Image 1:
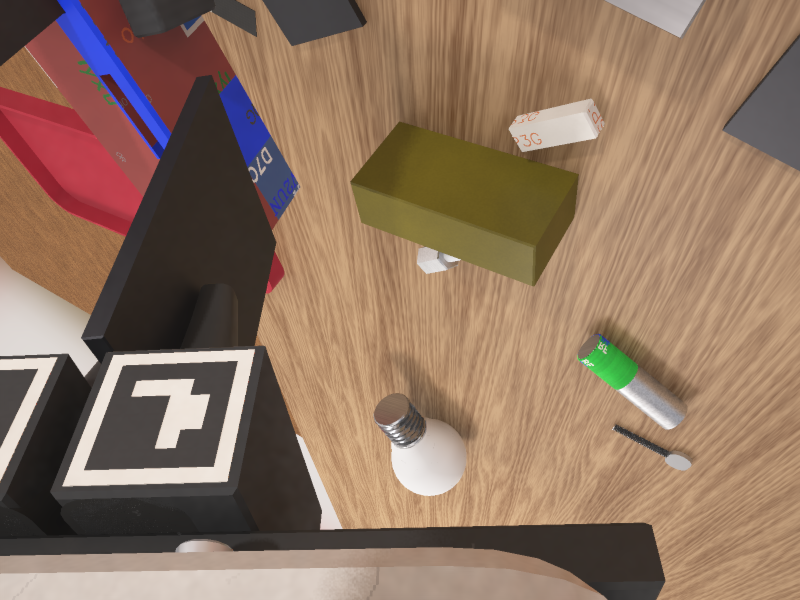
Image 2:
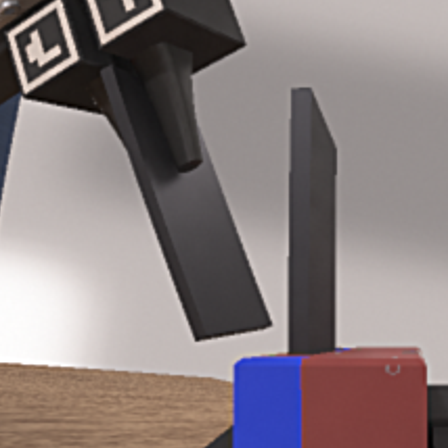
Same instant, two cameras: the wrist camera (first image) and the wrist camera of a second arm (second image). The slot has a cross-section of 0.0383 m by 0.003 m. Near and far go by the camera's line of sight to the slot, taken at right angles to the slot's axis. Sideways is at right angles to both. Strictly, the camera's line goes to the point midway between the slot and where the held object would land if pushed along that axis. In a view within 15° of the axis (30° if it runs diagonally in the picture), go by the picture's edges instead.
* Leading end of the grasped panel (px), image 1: (240, 167)
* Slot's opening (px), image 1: (163, 156)
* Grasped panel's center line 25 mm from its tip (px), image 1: (213, 257)
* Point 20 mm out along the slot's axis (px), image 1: (105, 223)
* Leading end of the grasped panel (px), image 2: (237, 333)
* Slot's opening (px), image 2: (342, 348)
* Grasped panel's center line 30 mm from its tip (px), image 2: (189, 201)
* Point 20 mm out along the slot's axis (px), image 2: (343, 251)
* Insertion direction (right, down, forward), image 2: [0.00, 1.00, 0.02]
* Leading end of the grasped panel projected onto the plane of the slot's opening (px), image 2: (237, 348)
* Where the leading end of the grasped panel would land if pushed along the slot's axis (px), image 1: (248, 156)
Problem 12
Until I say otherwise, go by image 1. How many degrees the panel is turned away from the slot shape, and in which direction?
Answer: 11° clockwise
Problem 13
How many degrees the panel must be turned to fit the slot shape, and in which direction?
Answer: 11° counterclockwise
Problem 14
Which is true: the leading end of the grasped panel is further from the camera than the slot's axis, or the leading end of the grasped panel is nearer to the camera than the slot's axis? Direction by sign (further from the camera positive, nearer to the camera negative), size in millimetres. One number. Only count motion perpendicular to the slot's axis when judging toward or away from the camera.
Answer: -18.3
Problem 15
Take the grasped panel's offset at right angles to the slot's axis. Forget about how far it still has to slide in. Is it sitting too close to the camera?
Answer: Yes
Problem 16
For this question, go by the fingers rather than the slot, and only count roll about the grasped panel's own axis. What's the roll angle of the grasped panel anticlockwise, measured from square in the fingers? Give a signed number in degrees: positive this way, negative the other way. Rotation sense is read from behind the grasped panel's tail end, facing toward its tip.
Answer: +5
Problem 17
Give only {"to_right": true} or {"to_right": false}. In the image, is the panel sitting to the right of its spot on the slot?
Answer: {"to_right": true}
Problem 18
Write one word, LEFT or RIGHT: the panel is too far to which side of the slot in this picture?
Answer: RIGHT
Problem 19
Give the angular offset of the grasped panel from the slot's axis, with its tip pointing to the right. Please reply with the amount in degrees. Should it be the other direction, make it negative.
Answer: -11
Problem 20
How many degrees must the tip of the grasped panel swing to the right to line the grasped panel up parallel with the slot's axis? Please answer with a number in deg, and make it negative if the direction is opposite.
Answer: +11
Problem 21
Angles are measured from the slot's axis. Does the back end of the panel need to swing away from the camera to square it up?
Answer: Yes
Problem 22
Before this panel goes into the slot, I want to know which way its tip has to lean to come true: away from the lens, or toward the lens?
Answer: Toward the lens
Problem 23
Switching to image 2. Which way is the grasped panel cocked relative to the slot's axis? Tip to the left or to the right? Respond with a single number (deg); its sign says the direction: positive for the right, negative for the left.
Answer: +21
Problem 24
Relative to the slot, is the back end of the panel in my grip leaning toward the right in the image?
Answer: No
